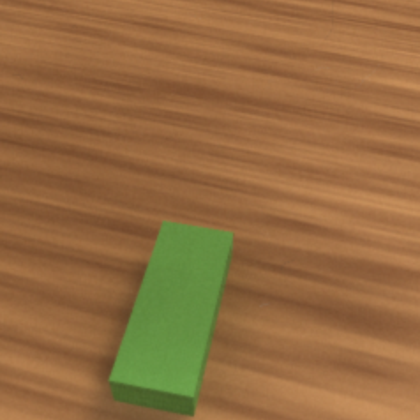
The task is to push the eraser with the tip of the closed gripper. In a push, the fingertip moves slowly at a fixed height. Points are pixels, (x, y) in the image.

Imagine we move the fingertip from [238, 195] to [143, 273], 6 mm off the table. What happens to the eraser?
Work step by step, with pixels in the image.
In the image, it goes mostly left.
The center of mass is at [177, 311].
The push's line passes above the center of mass.
Pushing left, above the center of mass, turns it counterclockwise.
Answer: It slides, and turns counterclockwise by about 35° (seen from above).
